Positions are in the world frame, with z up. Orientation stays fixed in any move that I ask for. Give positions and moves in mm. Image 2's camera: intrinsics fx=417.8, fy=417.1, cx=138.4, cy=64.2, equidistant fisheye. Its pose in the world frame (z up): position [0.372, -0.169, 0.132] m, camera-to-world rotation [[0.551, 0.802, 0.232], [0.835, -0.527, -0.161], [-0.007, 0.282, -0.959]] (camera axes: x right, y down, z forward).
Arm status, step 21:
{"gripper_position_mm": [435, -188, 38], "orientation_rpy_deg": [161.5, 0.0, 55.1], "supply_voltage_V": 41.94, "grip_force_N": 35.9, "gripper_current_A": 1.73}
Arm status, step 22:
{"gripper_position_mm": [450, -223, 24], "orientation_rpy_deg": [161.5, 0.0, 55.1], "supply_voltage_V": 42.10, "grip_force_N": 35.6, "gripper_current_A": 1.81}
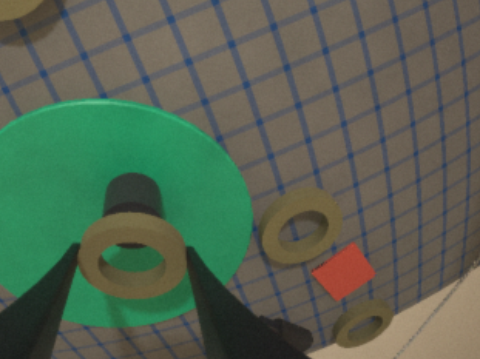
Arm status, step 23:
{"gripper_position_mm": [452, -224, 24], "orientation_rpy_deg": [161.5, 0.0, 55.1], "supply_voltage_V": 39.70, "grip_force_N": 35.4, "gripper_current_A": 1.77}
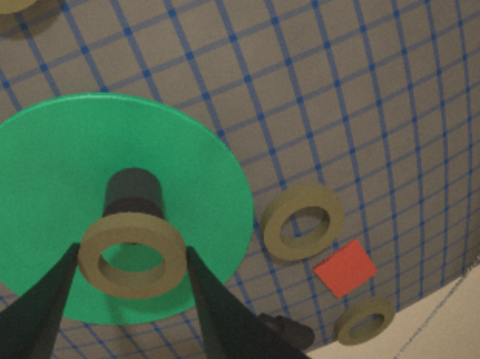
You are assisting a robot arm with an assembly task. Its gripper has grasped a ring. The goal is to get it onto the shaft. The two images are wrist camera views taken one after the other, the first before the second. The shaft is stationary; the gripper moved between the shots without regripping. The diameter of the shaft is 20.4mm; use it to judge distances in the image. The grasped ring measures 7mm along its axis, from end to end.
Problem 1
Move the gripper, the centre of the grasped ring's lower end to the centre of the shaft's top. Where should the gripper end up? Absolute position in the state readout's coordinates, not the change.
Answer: [443, -218, 21]
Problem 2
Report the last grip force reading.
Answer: 35.4 N
